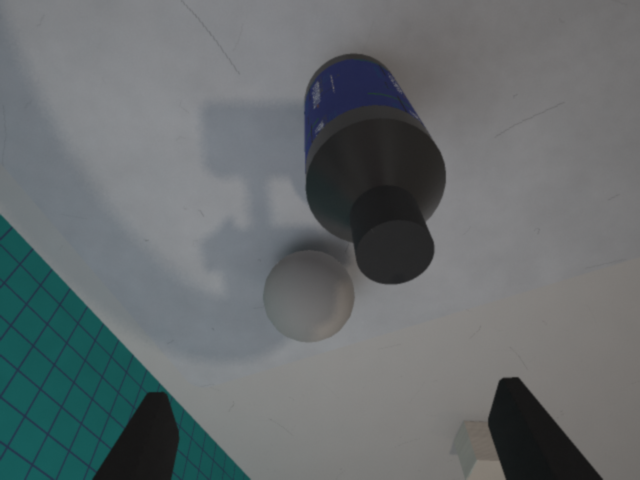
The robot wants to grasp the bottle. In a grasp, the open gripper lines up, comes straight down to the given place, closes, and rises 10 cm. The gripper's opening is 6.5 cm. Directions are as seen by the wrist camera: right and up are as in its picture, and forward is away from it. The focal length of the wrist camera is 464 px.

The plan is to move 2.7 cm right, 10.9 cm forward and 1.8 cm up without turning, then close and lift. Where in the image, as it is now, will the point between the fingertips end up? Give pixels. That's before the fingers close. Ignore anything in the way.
(388, 277)

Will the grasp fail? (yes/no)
yes

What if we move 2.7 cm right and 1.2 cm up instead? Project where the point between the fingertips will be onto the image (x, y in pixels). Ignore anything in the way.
(465, 348)

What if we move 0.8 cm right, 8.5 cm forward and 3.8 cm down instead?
(347, 425)
